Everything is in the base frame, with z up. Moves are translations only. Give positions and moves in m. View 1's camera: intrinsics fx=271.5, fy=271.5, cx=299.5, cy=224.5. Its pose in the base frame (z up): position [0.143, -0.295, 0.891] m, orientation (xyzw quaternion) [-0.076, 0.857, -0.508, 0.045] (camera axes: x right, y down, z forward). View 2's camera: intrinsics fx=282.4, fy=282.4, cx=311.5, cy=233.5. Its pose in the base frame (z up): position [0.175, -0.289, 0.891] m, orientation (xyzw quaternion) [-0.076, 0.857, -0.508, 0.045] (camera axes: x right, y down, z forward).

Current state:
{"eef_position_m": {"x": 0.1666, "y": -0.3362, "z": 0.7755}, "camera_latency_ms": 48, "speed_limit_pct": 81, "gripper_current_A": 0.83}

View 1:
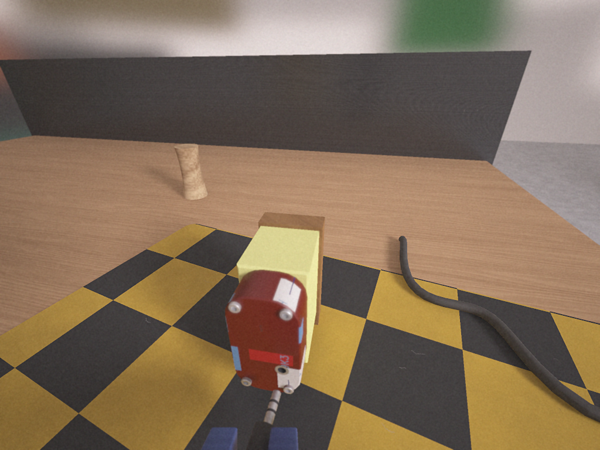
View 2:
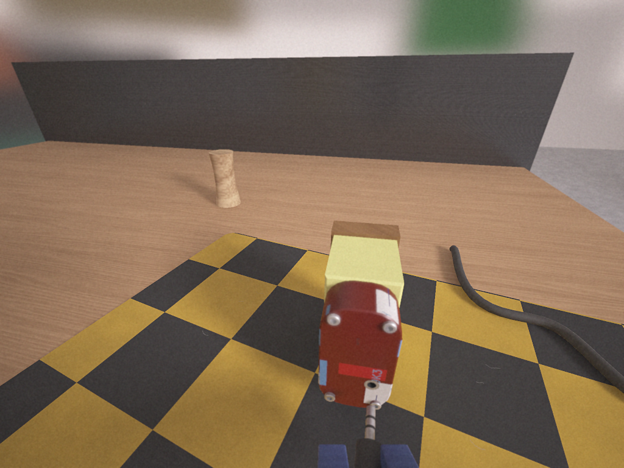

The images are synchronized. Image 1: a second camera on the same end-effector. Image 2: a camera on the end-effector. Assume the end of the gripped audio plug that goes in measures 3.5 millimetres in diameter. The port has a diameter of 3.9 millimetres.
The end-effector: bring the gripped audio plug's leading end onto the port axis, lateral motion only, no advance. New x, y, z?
{"x": 0.1665, "y": -0.3362, "z": 0.7776}
